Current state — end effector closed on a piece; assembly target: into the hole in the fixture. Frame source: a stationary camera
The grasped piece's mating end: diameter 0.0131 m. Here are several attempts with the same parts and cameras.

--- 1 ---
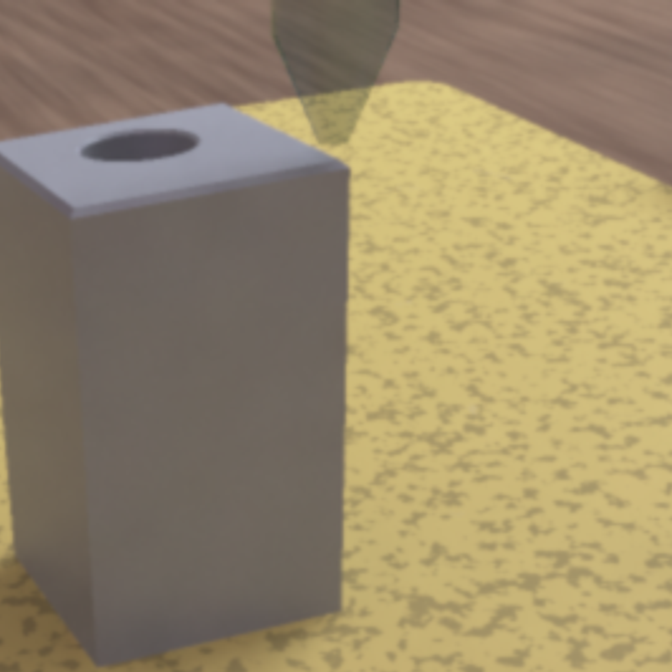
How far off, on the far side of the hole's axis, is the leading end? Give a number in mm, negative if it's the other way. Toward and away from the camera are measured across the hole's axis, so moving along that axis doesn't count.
-10

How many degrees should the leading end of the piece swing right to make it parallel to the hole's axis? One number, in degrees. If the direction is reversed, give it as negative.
0

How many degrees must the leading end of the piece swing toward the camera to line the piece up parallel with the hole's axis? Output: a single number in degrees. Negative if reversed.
0

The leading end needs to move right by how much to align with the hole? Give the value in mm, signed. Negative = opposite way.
-22

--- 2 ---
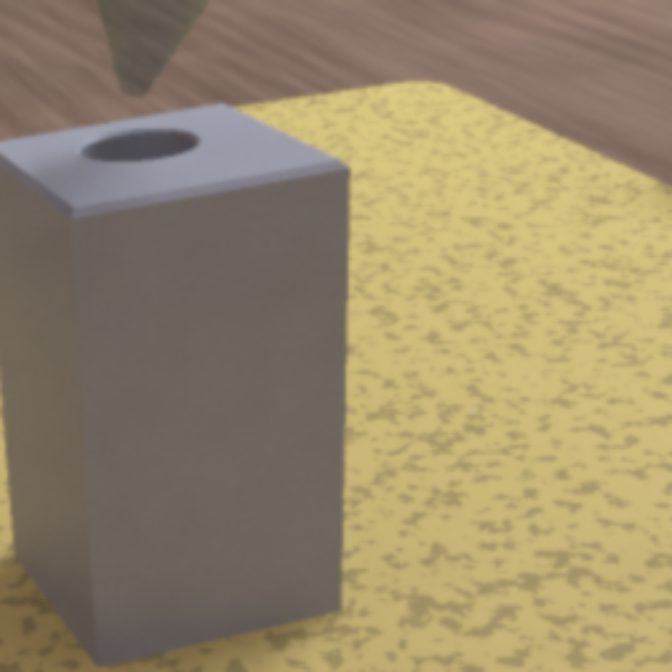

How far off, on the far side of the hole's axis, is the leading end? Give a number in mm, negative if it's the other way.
2

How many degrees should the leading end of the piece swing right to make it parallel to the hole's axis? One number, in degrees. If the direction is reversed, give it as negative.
12

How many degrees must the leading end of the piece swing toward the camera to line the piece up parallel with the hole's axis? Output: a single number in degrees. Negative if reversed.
9

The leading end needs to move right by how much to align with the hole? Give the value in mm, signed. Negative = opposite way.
0

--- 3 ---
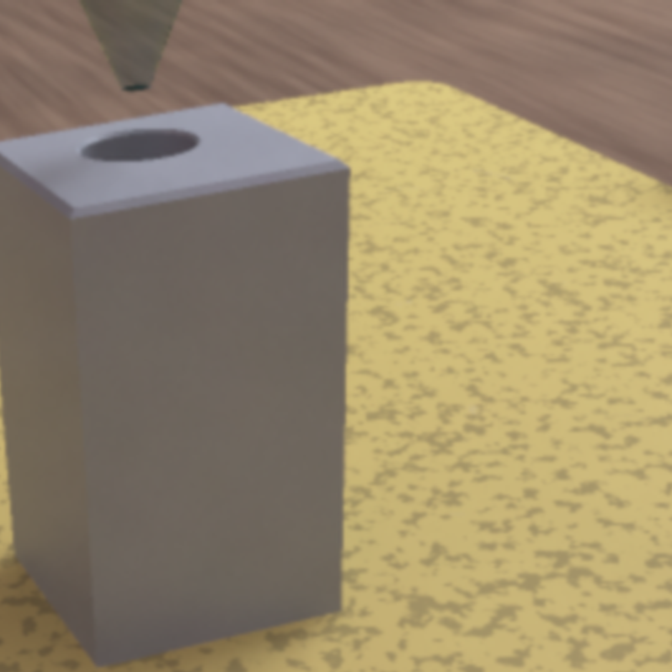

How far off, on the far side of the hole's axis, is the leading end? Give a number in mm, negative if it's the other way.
0

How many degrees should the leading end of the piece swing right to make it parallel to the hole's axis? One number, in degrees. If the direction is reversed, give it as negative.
0

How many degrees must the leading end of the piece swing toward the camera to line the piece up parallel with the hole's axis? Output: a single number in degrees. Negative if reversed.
0

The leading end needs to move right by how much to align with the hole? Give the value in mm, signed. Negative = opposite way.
0

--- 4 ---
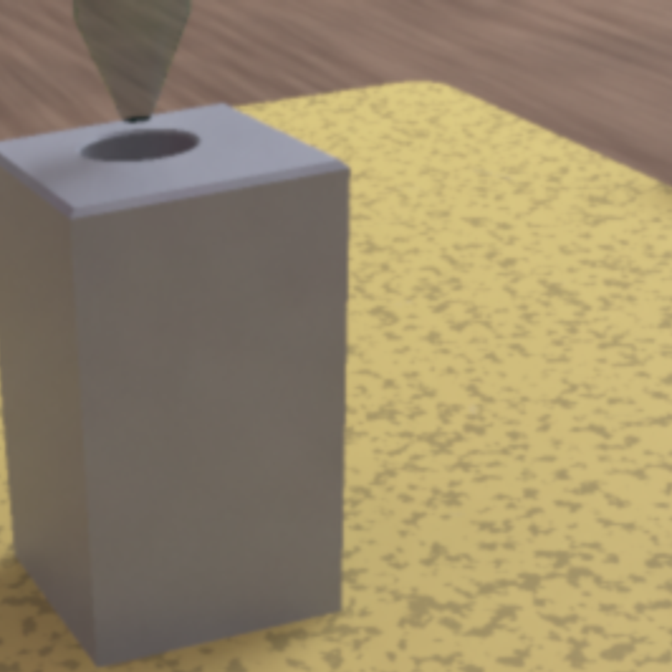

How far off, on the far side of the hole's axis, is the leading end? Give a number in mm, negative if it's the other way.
0

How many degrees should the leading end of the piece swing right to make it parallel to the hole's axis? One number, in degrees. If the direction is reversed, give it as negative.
0

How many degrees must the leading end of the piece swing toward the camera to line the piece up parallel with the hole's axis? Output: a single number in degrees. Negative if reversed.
0

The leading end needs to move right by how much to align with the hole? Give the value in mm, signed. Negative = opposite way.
0

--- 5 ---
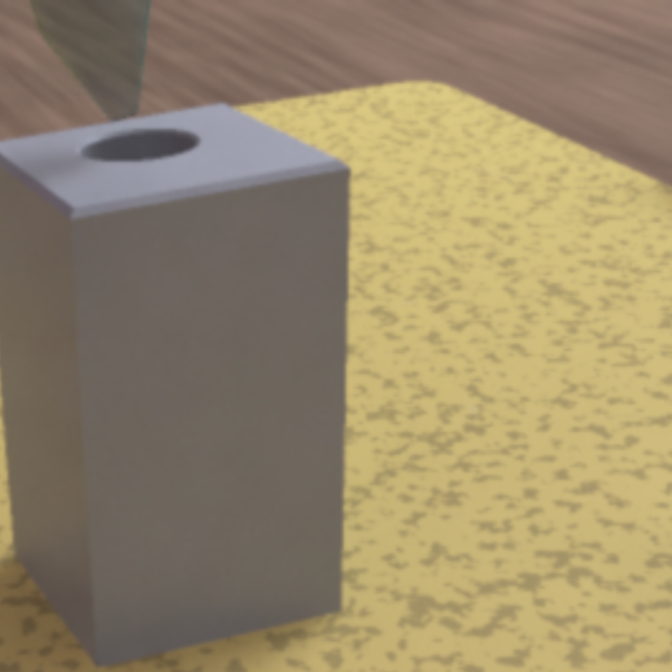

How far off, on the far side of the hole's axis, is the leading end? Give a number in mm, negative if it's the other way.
-1

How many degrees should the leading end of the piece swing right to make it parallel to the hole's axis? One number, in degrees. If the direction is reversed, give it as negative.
-14

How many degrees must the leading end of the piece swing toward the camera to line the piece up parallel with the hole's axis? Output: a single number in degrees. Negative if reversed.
-10

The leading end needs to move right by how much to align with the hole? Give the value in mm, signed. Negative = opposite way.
1

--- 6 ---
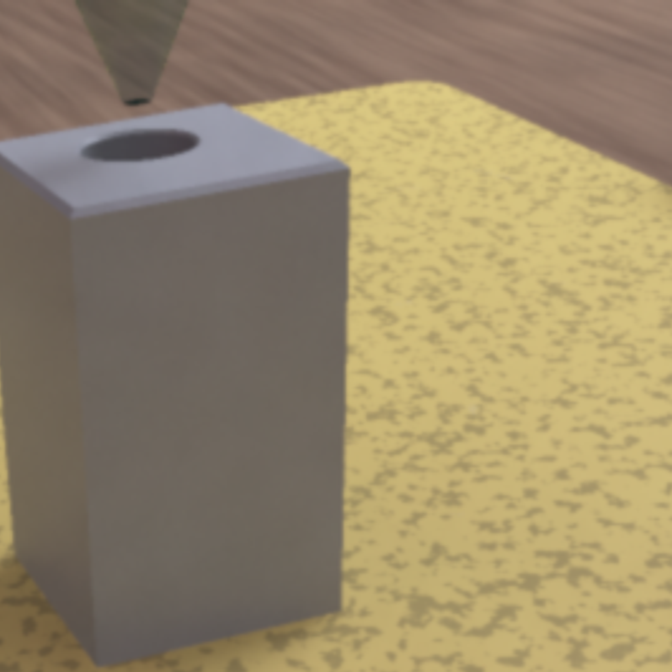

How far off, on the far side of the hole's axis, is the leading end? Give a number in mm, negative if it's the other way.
0

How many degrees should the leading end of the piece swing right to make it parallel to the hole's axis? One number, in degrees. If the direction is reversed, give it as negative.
0

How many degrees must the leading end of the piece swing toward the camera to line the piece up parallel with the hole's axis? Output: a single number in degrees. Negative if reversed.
0

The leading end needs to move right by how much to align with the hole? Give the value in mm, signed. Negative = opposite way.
0

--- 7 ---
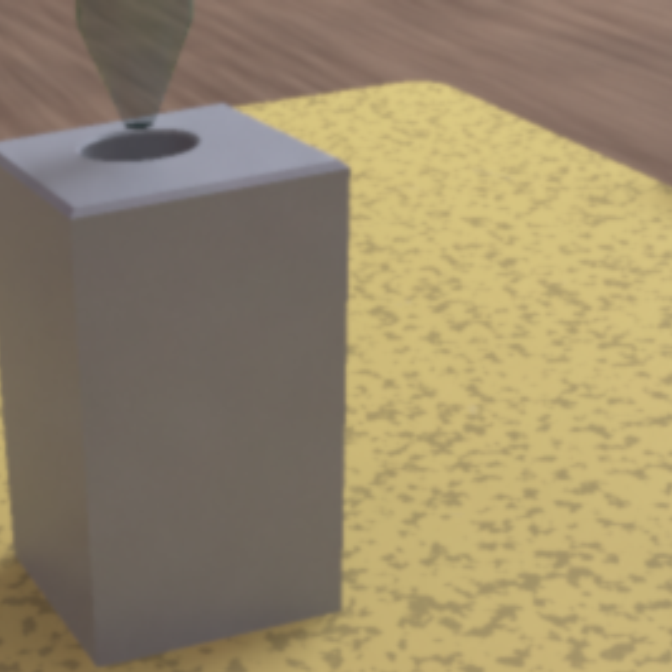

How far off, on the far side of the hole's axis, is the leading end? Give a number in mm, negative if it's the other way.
0

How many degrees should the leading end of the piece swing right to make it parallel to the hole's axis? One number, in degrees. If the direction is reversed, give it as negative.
0

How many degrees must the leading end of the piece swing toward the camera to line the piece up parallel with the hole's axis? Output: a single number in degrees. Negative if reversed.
0

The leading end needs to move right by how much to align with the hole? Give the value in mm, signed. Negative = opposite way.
0

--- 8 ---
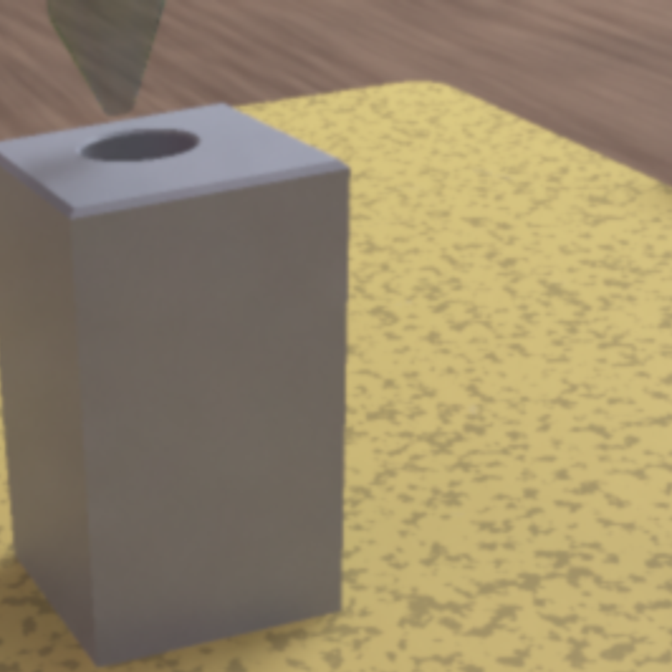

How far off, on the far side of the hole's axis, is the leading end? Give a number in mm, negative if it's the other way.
0

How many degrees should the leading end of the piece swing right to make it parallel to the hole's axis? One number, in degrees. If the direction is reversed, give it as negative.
-4

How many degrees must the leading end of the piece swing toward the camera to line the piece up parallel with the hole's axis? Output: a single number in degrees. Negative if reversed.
5

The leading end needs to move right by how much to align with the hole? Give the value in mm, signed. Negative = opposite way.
2
